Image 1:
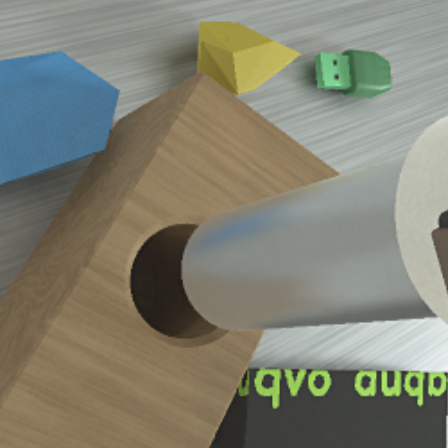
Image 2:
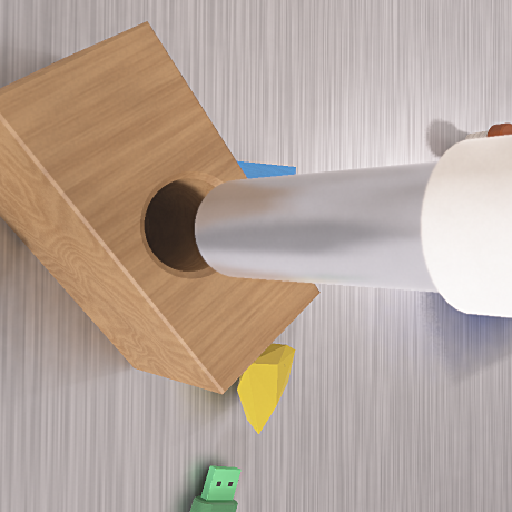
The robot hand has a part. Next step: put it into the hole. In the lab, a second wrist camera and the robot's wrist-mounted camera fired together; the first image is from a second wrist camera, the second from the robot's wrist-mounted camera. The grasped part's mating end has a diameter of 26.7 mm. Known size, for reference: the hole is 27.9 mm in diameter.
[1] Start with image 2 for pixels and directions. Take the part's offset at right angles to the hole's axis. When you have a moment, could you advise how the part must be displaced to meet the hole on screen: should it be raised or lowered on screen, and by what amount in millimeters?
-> Raised, 1.2 mm
